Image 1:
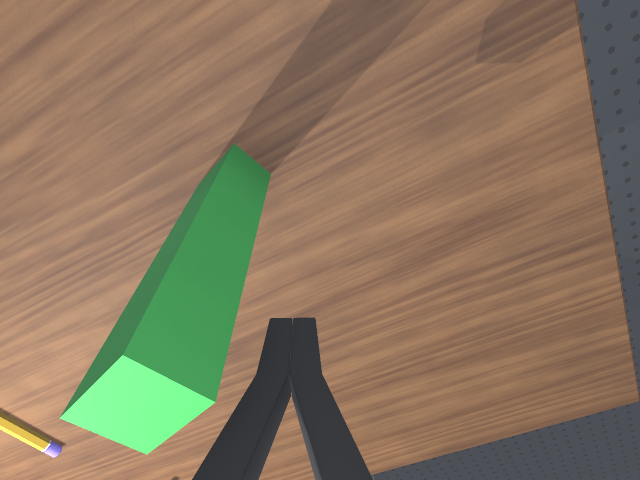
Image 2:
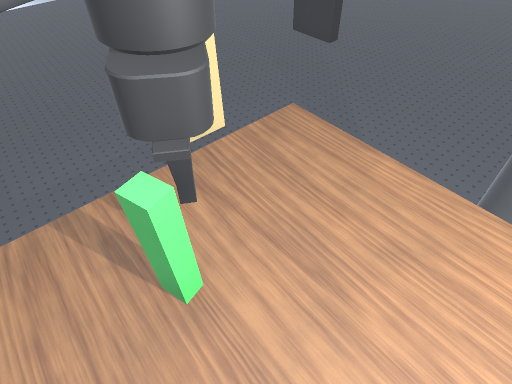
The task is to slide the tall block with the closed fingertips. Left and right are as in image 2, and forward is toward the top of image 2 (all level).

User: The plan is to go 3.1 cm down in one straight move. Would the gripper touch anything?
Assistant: No
